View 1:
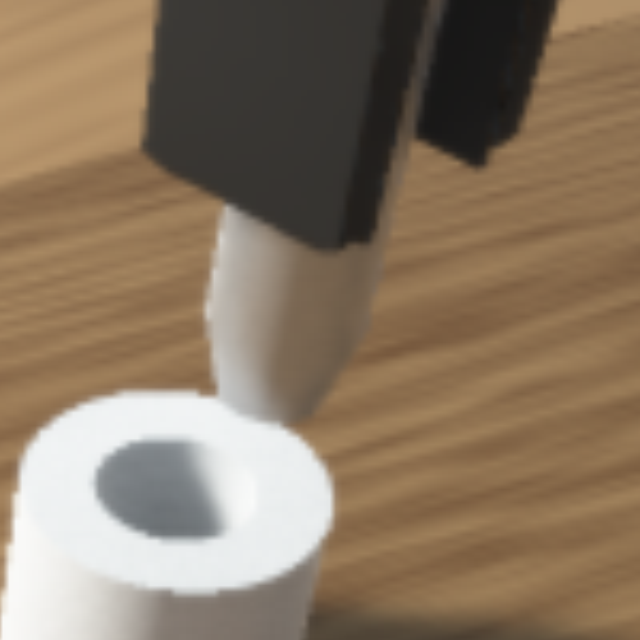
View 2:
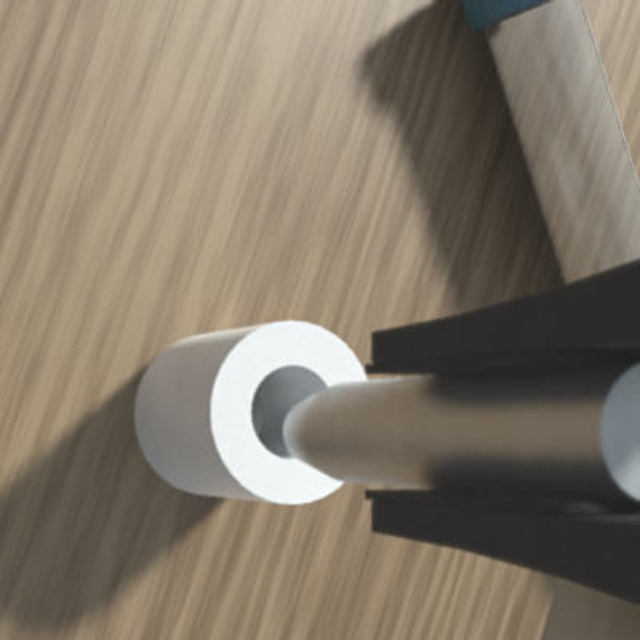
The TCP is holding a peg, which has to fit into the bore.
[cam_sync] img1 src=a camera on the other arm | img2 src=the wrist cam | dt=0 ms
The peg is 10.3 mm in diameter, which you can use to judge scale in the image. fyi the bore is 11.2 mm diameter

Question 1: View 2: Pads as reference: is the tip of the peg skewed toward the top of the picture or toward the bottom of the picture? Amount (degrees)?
0°
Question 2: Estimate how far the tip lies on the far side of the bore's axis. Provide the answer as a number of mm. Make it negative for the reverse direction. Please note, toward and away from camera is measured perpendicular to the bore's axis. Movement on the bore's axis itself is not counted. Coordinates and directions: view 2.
-4.5
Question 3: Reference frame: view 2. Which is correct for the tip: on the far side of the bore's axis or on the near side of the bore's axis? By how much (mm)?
near side, 4.5 mm
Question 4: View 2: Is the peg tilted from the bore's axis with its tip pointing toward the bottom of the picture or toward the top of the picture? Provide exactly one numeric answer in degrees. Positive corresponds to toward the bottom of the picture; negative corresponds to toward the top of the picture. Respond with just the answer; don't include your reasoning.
0
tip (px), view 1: (270, 391)
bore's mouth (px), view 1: (175, 488)
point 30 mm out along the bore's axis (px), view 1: (243, 117)
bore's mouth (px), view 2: (293, 412)
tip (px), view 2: (311, 431)
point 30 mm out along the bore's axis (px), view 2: (493, 406)
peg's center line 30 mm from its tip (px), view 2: (542, 431)
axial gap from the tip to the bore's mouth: 9.8 mm
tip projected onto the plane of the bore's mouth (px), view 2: (259, 431)
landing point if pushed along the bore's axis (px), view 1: (247, 503)
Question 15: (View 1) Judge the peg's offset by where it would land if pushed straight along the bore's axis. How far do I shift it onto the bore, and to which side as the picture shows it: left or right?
5.0 mm to the left
